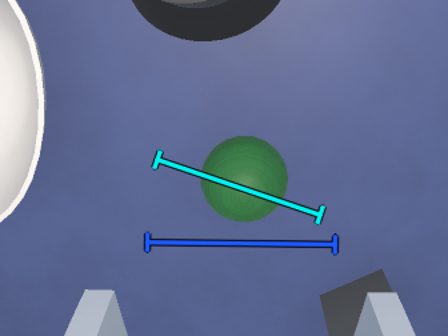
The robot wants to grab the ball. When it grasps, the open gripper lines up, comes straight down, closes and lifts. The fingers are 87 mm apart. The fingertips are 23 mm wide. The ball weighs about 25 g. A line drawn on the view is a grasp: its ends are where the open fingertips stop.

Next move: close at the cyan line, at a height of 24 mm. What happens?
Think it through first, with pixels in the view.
Open fingertips: (157, 159) and (320, 214)
Way in: clear.
The fingers overlap it by 19 mm from their tips.
Width at the pads: 41 mm
Once gripped, the pads press on it about 10° from head-on.
Weight: about 25 g
Center of mass: (244, 179), 3 mm horizontally from the middle of where it's gripped
The pads can hold that.
Answer: It's held firmly, and lifts cleanly.
